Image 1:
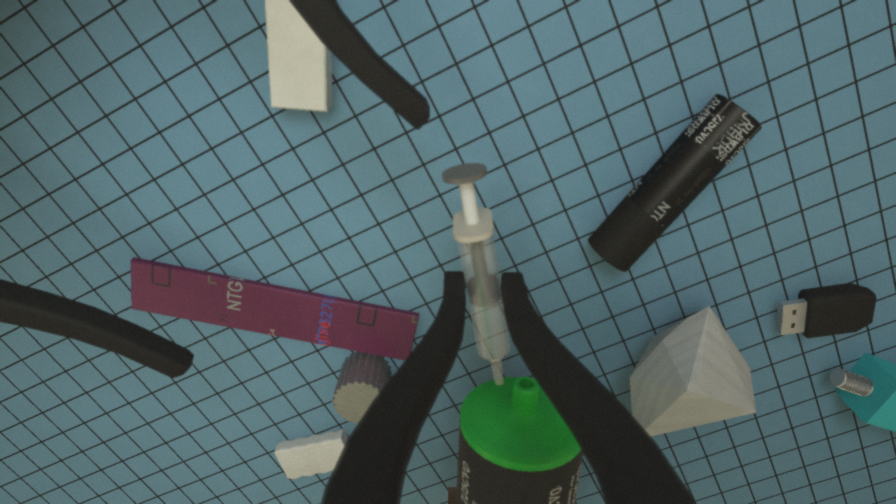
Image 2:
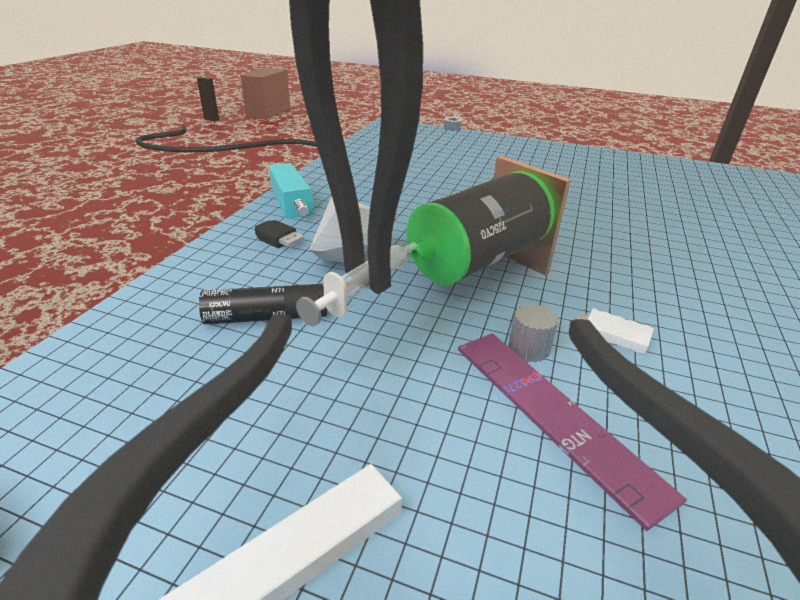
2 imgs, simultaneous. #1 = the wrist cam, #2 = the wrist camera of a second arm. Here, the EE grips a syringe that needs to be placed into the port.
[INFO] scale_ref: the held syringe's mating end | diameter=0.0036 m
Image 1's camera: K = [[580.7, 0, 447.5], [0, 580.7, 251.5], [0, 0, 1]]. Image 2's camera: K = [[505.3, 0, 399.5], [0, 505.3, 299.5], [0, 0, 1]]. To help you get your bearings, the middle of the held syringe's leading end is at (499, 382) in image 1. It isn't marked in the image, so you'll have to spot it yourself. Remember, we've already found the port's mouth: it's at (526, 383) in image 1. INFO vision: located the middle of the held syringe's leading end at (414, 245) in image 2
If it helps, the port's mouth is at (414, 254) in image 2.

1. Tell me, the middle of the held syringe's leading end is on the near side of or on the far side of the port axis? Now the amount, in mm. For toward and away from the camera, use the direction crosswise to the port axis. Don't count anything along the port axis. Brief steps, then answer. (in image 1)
Image 1: tip at (499, 382), port at (526, 383)
Image 2: tip at (414, 245), port at (414, 254)
Let g be the gap along the axis, d the offset away from image 1's camera, and s the offset to the right in image 1
s ≈ -9.0 mm
In image 1 it looks -0.7 mm out along the axis: 0.79 g + 0.62 d + 0.02 s = -0.7
In image 2 it looks -4.1 mm across the axis (down is positive): 0.68 d - 0.73 s = -4.1
Solving: g = 11.7 mm, d = -15.7 mm
Answer: Near side, 15.7 mm
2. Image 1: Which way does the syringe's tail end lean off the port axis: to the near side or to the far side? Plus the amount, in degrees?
Near side, 2°
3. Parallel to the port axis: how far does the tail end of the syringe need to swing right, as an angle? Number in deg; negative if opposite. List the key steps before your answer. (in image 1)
Tip at (499, 382)
50 mm back along its center line: (476, 243)
If it were straight, that would be at (510, 240)
The difference has a component of 33.8 px left
At about 3.54 px/mm, that's 33.8 / 3.54 = 9.5 mm
Its tail end leans asin(9.5 / 50) = 11° that way, so its tip points right
Answer: 11
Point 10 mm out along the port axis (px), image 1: (528, 360)
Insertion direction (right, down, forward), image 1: [-0.03, 0.90, 0.44]
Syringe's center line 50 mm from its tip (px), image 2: (345, 288)
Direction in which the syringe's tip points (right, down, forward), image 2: [0.60, -0.44, 0.67]
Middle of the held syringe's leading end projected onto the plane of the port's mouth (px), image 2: (431, 238)
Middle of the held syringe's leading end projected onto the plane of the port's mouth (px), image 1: (497, 410)
